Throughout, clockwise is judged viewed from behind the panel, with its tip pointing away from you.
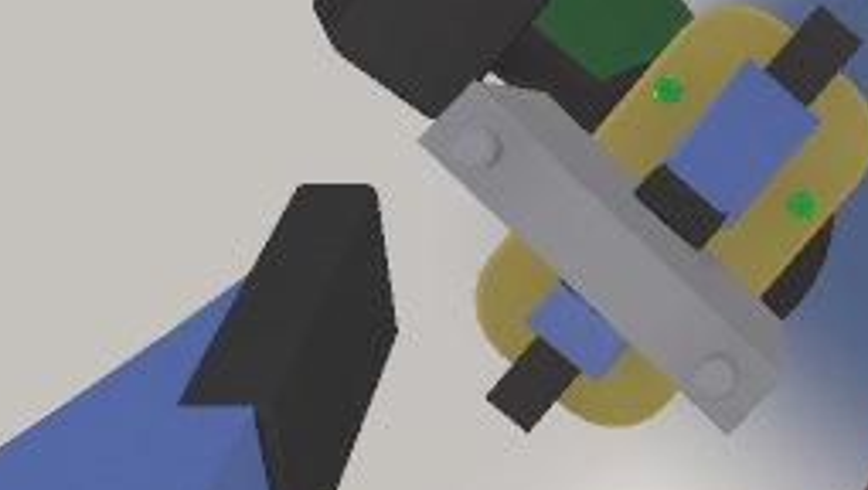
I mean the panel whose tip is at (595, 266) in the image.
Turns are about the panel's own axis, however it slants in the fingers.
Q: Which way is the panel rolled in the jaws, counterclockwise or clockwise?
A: Counterclockwise
